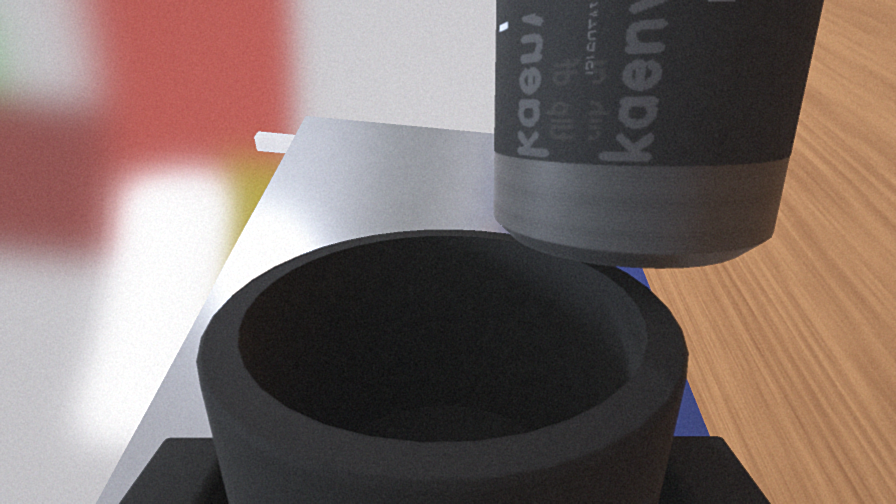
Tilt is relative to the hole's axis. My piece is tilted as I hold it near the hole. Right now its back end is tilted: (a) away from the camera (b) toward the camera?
a

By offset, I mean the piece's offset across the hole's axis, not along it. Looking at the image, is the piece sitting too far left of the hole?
No

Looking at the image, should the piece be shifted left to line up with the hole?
Yes

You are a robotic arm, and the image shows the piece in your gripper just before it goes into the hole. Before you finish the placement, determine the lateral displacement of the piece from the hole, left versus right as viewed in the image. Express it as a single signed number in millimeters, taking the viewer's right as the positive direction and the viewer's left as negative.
+17 mm

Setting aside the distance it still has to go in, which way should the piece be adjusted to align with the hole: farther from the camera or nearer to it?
Nearer
